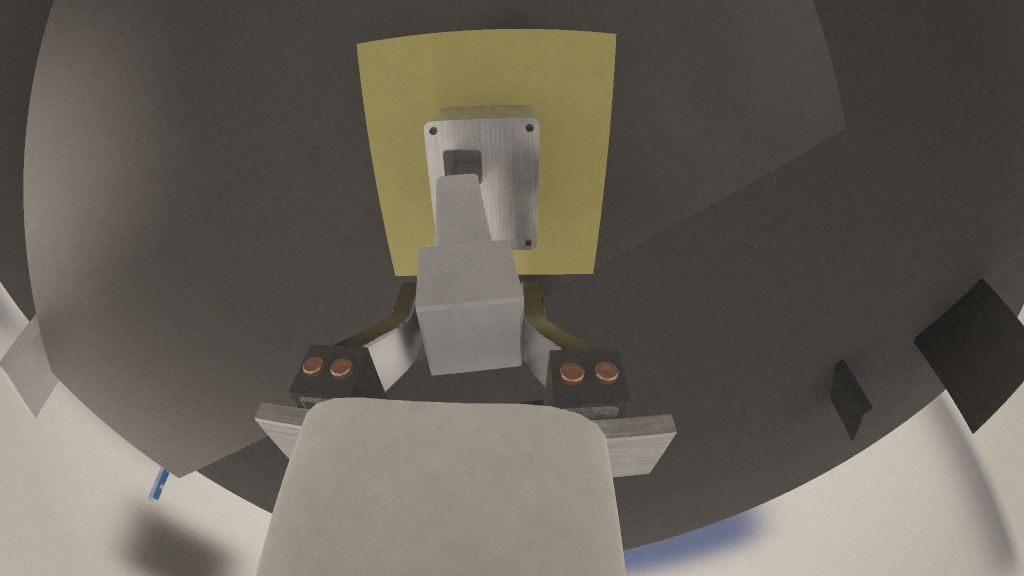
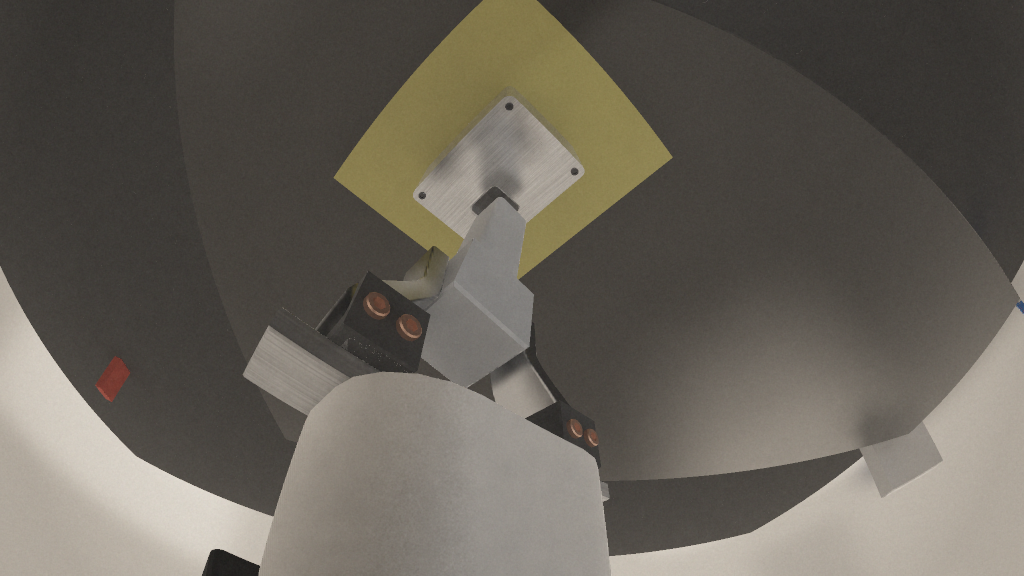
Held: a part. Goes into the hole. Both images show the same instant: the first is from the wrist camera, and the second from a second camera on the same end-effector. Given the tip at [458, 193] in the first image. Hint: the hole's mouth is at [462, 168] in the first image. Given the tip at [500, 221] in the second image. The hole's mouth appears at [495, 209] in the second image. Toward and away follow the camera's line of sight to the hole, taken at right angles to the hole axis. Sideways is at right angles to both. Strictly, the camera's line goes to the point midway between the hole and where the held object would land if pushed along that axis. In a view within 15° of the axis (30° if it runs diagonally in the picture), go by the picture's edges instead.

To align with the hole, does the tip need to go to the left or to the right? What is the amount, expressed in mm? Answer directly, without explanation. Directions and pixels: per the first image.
2.0 mm left
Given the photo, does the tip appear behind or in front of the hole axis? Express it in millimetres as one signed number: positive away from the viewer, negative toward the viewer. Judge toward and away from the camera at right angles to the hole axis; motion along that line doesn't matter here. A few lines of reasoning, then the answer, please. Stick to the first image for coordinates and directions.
The first image: tip at [458, 193], hole at [462, 168]
The second image: tip at [500, 221], hole at [495, 209]
Let g be the gap along the axis, d the offset away from the first image's camera, and s the offset to the right in the first image
s ≈ 2.0 mm
In the first image it looks 13.3 mm out along the axis: 0.36 g + 0.93 d - 0.01 s = 13.3
In the second image it looks 6.6 mm out along the axis: 0.44 g - 0.45 d - 0.78 s = 6.6
Solving: g = 23.8 mm, d = 5.1 mm
Answer: 5.1
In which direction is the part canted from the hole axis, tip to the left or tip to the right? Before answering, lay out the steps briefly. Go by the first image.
Tip at [458, 193]
50 mm back along its center line: [463, 244]
If it were straight, that would be at [443, 242]
The difference has a component of 19.1 px to the right
At about 2.42 px/mm, that's 19.1 / 2.42 = 7.9 mm
Its back end leans asin(7.9 / 50) = 9° that way, so its tip points to the left
Answer: left
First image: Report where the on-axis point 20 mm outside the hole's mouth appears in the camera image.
[458, 181]
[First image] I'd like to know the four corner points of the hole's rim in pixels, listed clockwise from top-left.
[442, 151], [481, 149], [482, 185], [445, 186]
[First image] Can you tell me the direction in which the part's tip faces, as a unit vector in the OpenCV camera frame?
[-0.16, -0.62, 0.76]
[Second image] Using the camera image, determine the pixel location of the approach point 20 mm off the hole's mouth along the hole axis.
[493, 224]
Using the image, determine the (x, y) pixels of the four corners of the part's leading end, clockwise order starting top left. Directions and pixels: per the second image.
[472, 220], [500, 194], [528, 223], [500, 247]
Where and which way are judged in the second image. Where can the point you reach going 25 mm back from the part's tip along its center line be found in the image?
[493, 239]
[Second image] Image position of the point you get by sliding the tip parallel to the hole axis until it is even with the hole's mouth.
[501, 203]
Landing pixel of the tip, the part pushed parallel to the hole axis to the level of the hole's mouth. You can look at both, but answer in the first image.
[463, 177]
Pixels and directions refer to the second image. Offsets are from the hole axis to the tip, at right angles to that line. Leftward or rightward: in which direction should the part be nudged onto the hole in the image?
Leftward
